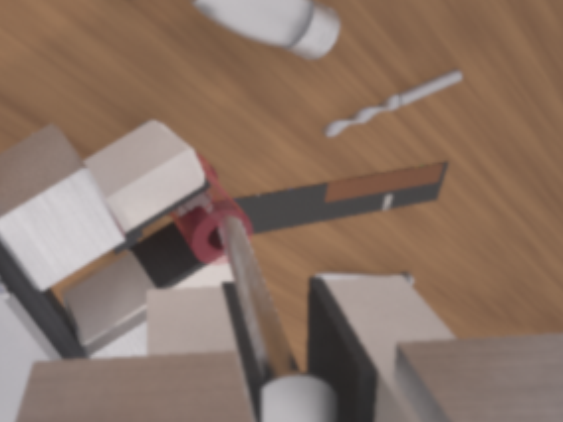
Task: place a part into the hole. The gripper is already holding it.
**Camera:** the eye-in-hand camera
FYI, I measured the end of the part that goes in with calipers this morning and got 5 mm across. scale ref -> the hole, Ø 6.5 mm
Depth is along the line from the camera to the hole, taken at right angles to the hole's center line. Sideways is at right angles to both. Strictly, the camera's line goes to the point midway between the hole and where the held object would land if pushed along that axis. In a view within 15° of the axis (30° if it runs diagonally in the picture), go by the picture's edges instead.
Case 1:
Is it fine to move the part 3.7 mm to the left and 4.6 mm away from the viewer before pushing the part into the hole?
Not yet. Tilt the part's back end 7 degrees to the right and 16 degrees away from the viewer, pivoting on its leading end. Then make that move, and slide it straight in.
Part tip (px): (226, 215)
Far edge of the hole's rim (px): (229, 247)
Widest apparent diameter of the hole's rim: 29 px
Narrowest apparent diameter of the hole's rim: 23 px
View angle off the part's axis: 22 degrees
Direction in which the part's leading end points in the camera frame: [0.02, -0.34, 0.94]
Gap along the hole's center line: 0.3 mm
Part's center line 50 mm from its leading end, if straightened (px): (348, 370)
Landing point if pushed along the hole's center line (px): (226, 214)
